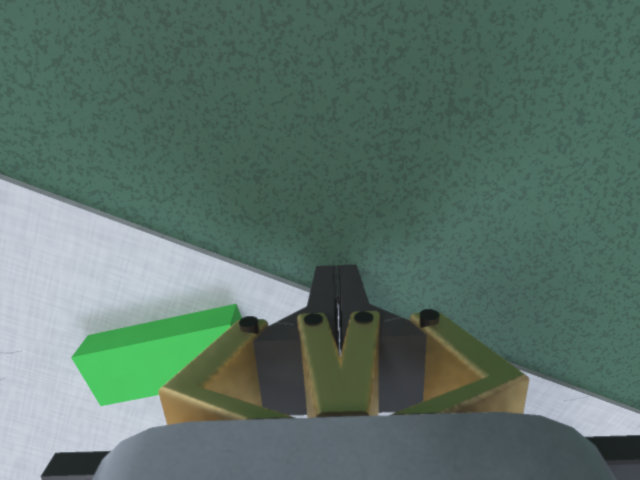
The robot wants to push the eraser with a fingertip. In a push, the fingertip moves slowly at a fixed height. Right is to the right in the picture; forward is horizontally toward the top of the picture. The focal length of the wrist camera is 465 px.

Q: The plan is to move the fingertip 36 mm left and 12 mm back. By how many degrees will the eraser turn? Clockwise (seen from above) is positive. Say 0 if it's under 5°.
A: 0

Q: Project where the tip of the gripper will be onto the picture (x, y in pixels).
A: (225, 330)
